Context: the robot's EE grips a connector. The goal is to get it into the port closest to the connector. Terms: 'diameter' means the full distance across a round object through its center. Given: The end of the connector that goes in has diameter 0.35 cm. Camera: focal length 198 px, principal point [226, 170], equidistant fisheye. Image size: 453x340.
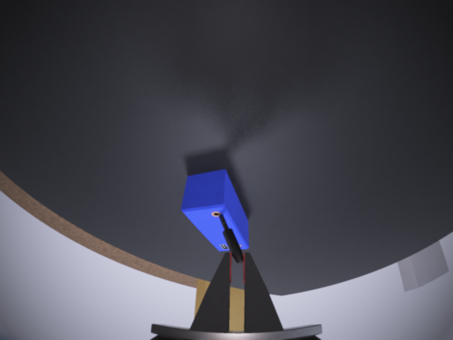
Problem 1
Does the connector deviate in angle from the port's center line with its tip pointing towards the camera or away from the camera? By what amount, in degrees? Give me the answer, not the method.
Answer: Away, 3°
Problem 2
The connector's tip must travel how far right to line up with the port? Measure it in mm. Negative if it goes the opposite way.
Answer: -3.0
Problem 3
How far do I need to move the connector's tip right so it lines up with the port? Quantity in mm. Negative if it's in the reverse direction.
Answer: -3.0
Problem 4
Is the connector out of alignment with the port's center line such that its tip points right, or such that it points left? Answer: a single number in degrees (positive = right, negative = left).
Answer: -22
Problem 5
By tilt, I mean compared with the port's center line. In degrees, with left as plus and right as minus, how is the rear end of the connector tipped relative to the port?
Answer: -22°
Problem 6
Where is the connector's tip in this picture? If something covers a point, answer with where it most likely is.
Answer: [220, 214]
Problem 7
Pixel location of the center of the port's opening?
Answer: [216, 214]
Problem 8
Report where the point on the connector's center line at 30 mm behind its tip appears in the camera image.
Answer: [236, 251]
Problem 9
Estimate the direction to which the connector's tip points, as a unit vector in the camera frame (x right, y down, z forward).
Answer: [-0.35, -0.67, 0.66]
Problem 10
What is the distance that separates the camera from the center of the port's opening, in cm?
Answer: 14.3 cm
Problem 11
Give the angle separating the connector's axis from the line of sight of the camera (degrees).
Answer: 60°
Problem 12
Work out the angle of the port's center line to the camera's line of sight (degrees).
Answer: 60°
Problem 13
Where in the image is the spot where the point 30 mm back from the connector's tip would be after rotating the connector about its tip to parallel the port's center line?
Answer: [218, 254]
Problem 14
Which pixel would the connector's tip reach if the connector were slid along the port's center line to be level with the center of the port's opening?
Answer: [220, 214]
